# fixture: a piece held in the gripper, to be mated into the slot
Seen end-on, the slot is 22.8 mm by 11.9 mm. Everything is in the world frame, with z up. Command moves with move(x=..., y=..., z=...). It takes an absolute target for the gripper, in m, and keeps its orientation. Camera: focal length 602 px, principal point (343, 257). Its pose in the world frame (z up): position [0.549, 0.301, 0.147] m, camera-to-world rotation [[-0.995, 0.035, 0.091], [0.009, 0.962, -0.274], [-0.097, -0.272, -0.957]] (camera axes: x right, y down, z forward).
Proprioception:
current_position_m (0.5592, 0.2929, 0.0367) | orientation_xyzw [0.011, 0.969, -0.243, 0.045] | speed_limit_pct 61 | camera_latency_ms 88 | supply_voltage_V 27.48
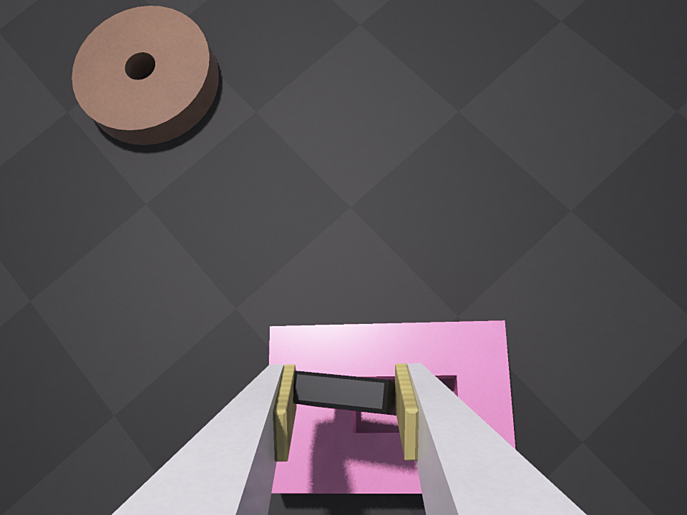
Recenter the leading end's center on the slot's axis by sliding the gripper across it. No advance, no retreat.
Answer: move(x=0.5502, y=0.2939, z=0.0367)
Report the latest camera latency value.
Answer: 88 ms
